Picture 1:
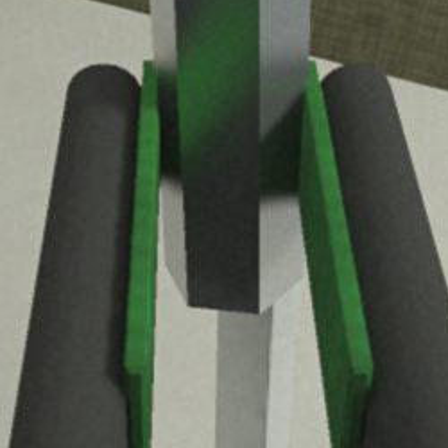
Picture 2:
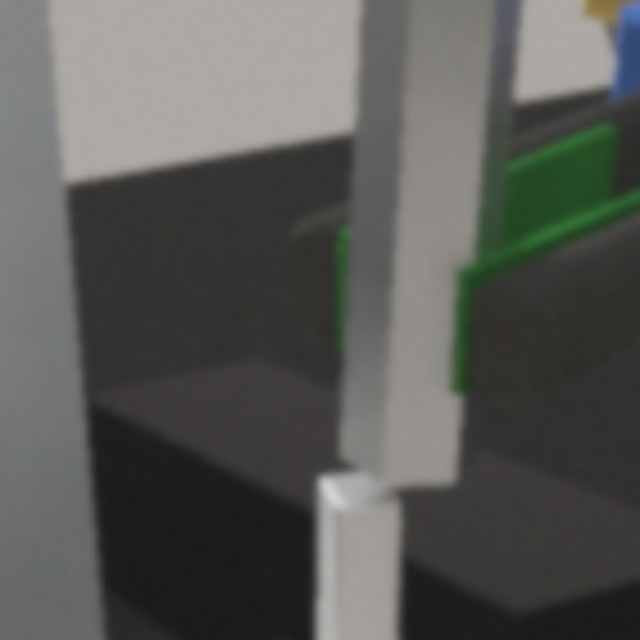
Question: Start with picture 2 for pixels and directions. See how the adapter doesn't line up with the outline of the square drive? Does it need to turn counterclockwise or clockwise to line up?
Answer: clockwise
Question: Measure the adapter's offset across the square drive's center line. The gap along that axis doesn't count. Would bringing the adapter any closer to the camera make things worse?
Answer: No
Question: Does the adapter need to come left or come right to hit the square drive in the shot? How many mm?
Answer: Left, 4.6 mm
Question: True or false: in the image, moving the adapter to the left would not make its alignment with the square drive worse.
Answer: True
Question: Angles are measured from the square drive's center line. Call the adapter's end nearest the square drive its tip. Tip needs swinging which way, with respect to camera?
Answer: Toward the camera.
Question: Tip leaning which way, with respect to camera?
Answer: Away from the camera.
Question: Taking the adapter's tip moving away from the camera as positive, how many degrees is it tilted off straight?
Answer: 1.5°
